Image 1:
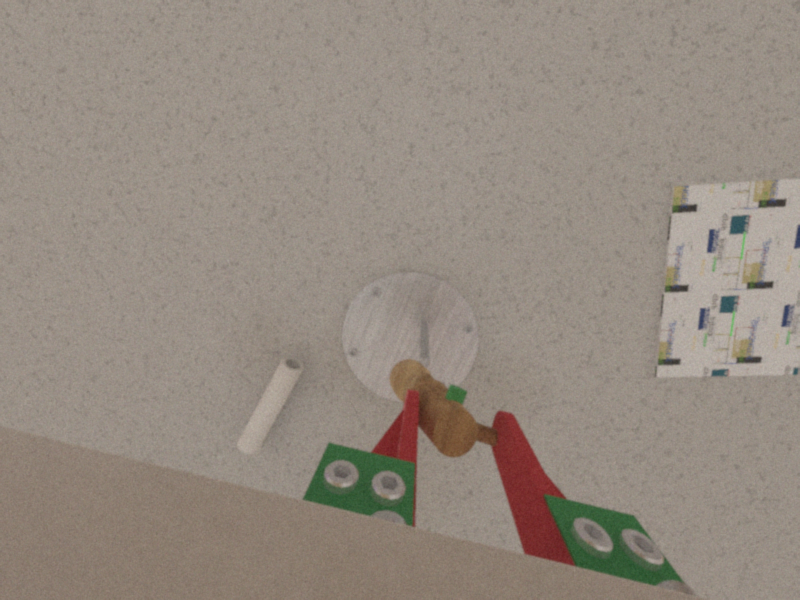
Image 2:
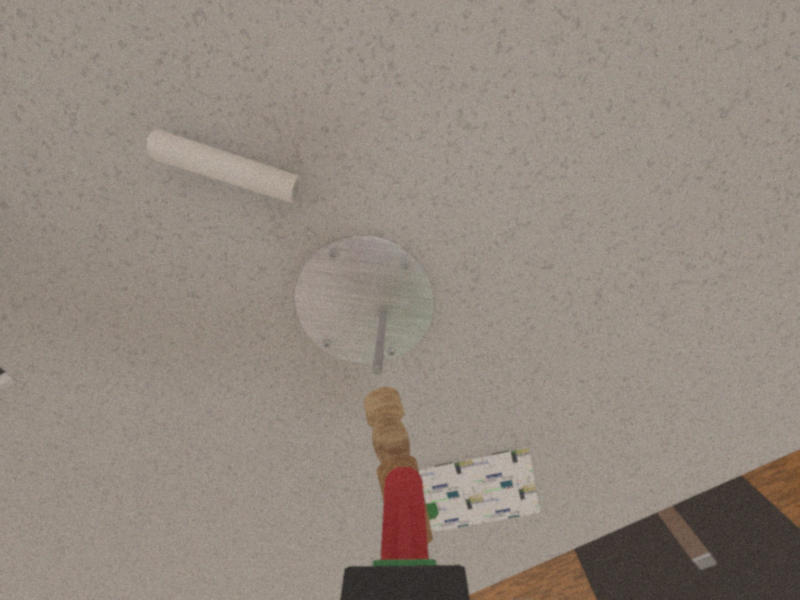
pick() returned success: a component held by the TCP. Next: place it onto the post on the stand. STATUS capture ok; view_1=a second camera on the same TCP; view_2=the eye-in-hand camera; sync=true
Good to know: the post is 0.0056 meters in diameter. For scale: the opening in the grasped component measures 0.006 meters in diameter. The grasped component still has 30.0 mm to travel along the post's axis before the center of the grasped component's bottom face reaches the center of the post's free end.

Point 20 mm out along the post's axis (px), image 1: (424,380)
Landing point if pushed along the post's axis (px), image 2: (384,358)
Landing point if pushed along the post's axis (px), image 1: (411,350)
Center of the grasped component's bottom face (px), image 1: (408,377)
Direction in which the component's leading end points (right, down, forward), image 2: [-0.24, -0.57, 0.78]
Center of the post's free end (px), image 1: (424,362)
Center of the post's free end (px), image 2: (377,370)
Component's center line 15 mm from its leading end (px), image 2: (388,430)
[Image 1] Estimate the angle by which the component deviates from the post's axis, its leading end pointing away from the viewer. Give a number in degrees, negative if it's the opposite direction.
11
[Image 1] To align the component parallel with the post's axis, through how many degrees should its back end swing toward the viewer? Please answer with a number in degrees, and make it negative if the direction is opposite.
-11
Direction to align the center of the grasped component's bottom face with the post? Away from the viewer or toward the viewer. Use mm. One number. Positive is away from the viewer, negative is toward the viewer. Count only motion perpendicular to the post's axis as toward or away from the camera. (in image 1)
5.8
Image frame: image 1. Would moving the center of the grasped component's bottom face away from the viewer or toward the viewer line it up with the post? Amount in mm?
5.8 mm away
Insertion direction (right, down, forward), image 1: [0.07, -0.18, 0.98]
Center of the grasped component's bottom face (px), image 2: (381,398)
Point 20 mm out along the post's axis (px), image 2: (373,397)
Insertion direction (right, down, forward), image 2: [0.00, -0.38, 0.93]
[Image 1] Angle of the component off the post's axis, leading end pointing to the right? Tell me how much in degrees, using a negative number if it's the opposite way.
-16
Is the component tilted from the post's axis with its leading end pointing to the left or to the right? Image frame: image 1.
Left
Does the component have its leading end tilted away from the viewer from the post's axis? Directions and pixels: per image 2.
No
